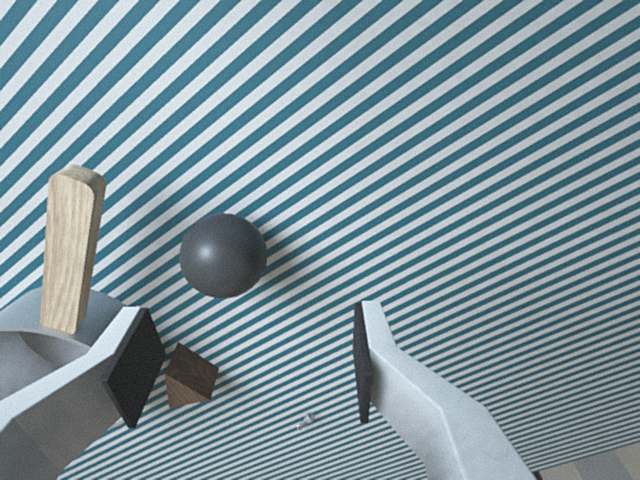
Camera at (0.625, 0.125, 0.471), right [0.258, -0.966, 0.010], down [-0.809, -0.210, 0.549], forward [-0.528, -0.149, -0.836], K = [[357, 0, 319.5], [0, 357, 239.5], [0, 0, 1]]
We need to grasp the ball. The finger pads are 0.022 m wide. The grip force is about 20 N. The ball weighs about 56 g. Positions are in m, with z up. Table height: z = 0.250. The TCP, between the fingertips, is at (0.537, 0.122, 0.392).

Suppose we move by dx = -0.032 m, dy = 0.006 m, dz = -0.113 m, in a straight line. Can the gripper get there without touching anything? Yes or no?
No
